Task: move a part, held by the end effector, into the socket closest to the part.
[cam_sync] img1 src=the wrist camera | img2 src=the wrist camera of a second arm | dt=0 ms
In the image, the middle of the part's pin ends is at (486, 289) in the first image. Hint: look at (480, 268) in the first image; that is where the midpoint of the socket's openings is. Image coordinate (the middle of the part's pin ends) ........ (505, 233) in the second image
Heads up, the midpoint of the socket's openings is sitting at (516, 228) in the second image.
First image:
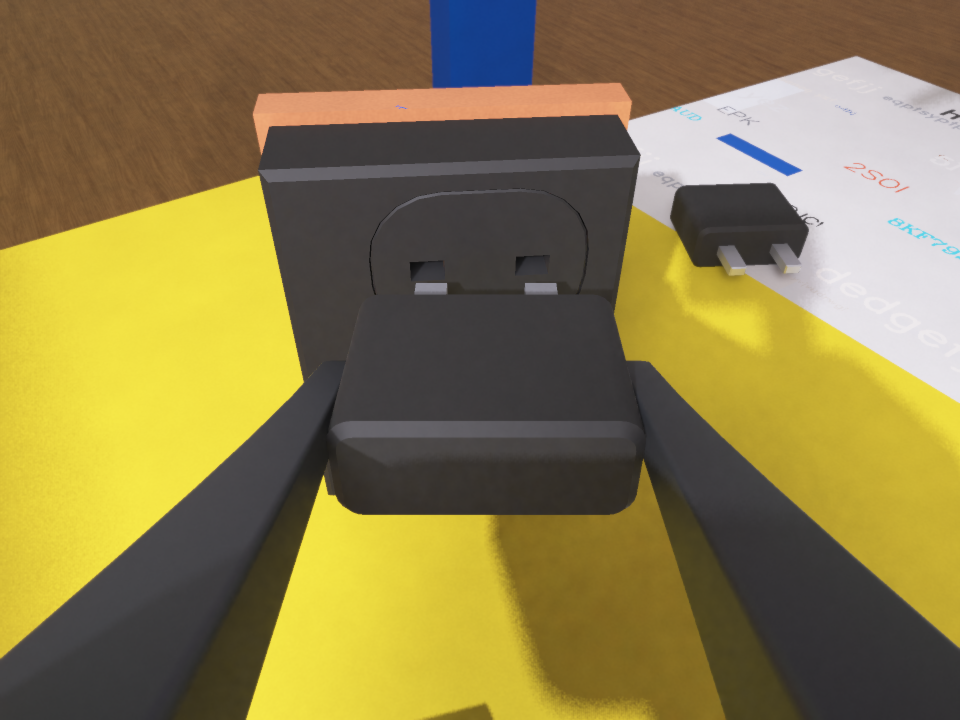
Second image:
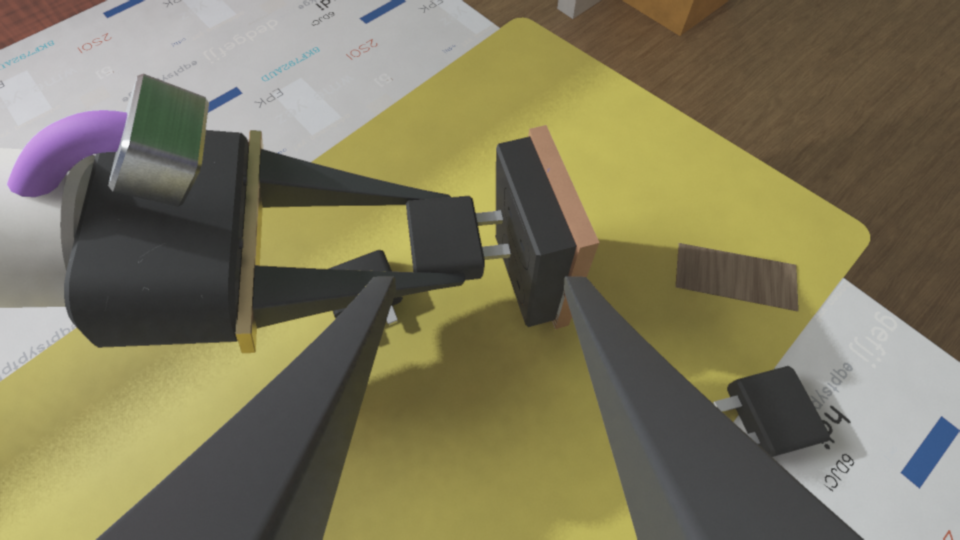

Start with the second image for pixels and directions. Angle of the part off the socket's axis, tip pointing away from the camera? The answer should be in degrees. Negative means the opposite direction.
2
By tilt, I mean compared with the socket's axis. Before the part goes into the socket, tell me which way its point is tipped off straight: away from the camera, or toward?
Away
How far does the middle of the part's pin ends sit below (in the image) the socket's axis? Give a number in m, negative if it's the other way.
0.0011
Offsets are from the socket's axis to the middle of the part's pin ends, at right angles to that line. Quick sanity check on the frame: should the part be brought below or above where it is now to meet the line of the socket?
Above
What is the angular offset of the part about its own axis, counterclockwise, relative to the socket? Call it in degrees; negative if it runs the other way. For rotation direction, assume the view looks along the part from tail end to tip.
0
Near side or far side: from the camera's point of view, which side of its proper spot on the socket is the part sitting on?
Far side
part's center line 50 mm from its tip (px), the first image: (486, 465)
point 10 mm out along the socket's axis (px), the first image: (485, 297)
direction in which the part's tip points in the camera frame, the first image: [0.00, -0.59, 0.81]
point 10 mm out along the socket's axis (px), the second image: (498, 233)
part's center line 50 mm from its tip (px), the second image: (414, 242)
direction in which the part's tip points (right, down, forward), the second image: [0.98, -0.11, 0.14]
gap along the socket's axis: 0.0059 m
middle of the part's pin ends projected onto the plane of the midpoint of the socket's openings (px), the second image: (516, 230)
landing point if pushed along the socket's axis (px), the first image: (482, 272)
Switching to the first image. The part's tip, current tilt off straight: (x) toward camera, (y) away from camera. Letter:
y
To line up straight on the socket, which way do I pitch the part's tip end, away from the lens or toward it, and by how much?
Toward the lens, 7°
